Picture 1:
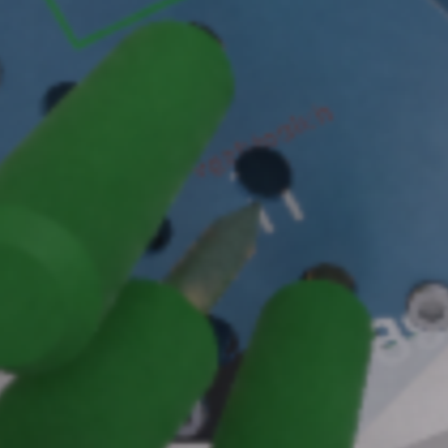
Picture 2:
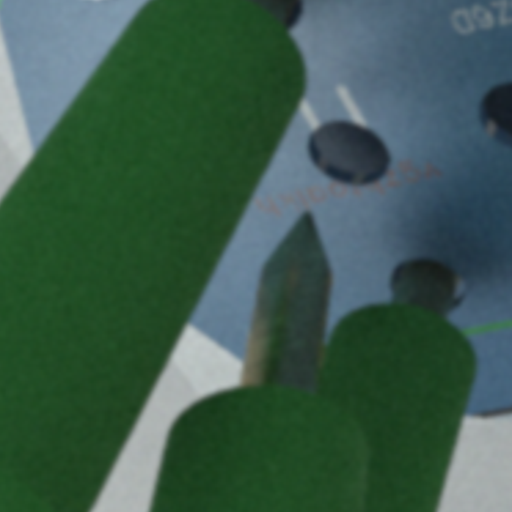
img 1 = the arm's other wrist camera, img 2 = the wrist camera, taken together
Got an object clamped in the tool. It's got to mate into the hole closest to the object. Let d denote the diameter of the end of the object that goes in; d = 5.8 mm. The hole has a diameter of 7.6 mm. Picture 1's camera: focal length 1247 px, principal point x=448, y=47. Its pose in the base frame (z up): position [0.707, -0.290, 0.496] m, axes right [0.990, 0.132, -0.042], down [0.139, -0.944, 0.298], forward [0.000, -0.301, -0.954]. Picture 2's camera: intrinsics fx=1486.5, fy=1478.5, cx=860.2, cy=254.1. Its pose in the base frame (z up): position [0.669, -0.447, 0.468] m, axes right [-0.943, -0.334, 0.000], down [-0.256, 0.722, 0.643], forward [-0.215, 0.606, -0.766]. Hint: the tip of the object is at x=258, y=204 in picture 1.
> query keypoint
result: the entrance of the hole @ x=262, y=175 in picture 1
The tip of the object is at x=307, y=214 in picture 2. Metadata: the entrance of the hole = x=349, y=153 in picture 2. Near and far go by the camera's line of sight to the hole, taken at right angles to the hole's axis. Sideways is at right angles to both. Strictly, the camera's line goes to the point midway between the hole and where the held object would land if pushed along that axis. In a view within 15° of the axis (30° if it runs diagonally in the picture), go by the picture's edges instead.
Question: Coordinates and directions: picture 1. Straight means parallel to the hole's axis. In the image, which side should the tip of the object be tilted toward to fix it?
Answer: Left
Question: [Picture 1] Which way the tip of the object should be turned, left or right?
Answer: It should be turned to the left.
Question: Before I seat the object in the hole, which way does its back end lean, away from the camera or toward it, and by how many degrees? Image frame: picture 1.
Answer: Away from the camera, by 6 degrees.
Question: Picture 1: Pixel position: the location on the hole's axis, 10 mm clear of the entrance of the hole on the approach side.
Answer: x=246, y=210
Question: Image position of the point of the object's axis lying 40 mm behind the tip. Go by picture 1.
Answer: x=92, y=413
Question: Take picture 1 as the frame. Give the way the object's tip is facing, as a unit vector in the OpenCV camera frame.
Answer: [0.22, -0.33, 0.92]
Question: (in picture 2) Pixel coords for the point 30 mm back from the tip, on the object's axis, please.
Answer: x=266, y=460
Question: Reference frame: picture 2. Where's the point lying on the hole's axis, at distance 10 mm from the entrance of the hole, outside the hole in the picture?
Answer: x=319, y=220
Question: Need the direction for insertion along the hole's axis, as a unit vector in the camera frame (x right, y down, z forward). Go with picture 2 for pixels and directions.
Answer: [0.00, -0.64, 0.77]
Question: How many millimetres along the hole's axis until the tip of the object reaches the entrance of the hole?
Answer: 9.1 mm
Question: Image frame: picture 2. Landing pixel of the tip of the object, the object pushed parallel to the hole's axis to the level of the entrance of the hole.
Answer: x=335, y=154
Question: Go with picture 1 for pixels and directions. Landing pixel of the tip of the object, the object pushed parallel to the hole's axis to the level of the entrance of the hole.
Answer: x=272, y=173
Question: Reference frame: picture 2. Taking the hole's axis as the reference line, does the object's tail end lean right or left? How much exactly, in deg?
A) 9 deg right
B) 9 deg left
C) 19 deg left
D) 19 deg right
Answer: A
